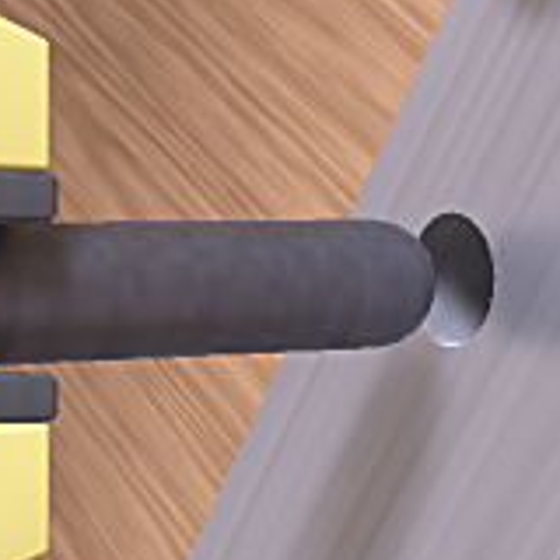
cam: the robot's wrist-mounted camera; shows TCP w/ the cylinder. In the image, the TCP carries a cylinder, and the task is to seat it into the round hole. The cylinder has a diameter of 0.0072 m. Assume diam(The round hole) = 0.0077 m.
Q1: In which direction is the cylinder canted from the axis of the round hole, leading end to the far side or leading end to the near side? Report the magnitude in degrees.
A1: 1° to the near side
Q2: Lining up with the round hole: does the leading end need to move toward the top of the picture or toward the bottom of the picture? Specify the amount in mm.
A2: 0.2 mm up
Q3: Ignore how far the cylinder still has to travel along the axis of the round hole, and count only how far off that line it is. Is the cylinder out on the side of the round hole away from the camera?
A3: No
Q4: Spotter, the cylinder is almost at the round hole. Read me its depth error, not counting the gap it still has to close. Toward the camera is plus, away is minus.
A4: +0.7 mm
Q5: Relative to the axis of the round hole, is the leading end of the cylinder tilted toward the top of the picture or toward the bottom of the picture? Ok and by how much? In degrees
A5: 1° up
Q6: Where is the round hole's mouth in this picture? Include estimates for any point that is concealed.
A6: (450, 279)
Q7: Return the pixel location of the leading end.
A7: (421, 282)
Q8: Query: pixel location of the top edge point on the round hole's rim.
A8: (451, 212)
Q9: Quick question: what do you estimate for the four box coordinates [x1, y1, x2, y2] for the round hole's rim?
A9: [408, 212, 494, 346]
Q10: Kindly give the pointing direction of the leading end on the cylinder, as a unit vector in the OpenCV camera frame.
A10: [0.84, -0.03, 0.55]
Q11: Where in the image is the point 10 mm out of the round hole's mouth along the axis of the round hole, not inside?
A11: (308, 278)
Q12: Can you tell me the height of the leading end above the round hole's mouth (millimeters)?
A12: 2.6
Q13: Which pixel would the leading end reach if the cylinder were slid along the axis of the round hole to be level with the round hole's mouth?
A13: (458, 282)
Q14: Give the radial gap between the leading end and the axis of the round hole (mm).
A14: 0.7
